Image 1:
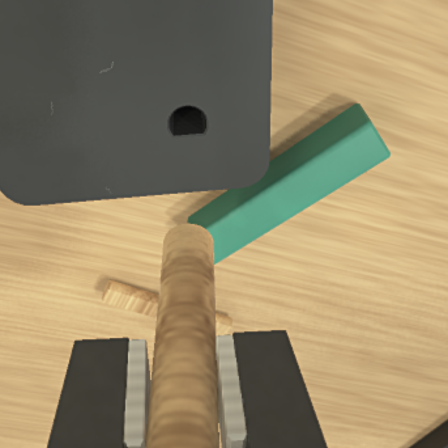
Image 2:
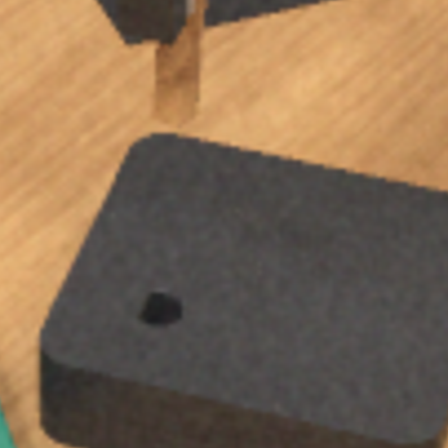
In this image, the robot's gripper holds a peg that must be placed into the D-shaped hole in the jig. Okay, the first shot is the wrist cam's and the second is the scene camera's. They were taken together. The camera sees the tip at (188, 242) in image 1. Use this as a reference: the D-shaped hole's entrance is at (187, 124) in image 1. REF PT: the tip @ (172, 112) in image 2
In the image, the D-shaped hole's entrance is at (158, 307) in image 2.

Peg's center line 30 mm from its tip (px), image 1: (183, 398)
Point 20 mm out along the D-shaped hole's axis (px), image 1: (189, 169)
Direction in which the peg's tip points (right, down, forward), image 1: [0.01, -0.66, 0.75]
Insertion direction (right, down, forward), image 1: [-0.03, -0.66, 0.75]
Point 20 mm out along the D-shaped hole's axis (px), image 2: (162, 223)
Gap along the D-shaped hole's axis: 44.0 mm
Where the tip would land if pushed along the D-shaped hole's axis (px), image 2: (163, 305)
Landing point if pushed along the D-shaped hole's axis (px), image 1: (184, 122)
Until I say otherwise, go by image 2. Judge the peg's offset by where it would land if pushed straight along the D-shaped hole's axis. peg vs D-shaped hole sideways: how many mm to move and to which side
0.9 mm, left
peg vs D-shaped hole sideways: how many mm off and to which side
0.9 mm, right
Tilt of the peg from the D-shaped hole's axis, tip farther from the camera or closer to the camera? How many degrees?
Closer, 2°
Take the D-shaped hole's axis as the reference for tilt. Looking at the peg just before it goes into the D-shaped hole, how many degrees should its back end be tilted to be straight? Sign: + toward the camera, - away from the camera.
+2°
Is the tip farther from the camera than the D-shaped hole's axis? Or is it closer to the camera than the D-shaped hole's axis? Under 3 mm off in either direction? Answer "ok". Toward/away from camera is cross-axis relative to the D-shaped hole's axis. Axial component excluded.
ok
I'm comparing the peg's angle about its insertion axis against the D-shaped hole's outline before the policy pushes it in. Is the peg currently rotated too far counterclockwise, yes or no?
No.
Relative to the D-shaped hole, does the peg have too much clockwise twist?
Yes.
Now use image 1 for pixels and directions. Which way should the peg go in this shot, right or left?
It should go right.
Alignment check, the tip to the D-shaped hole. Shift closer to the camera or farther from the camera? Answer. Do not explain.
Farther
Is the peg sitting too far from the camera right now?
No
